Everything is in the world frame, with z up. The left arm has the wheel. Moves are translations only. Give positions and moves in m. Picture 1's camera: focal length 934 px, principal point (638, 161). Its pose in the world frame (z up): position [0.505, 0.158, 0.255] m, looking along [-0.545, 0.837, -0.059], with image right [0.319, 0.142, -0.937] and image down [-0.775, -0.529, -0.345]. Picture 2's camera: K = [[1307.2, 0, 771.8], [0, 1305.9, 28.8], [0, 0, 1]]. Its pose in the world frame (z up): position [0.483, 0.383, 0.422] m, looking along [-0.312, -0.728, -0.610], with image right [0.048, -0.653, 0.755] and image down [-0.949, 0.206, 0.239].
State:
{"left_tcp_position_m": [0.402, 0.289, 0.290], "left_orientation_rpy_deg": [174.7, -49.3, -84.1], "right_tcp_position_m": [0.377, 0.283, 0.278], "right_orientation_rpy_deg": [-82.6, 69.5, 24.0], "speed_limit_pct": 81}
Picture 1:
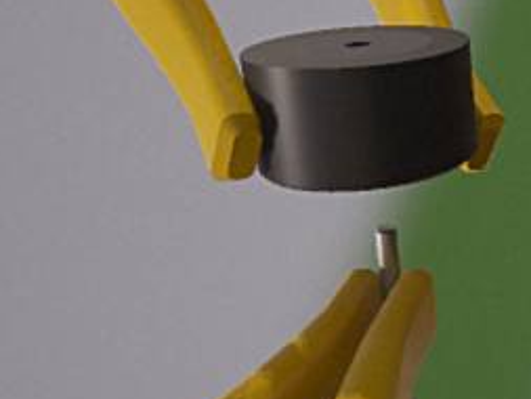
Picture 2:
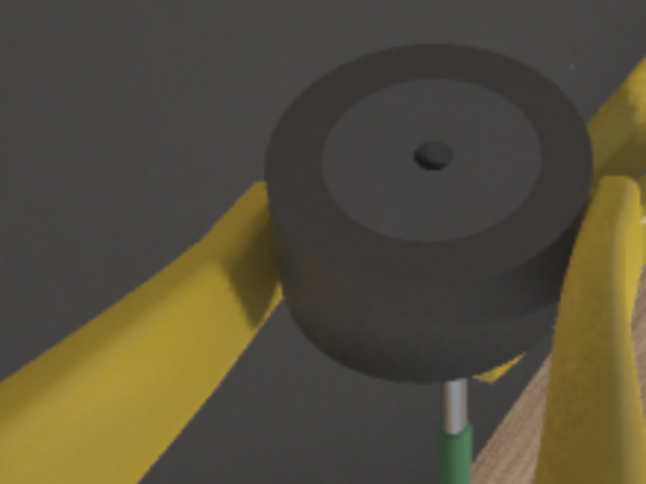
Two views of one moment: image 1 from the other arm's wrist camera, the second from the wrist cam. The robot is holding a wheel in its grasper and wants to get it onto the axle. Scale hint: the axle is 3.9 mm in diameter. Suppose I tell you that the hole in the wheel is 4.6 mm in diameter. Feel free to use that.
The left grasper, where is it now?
[0.402, 0.289, 0.290]

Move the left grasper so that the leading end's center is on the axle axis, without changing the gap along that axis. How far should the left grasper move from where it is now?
[0.002, -0.005, -0.003]
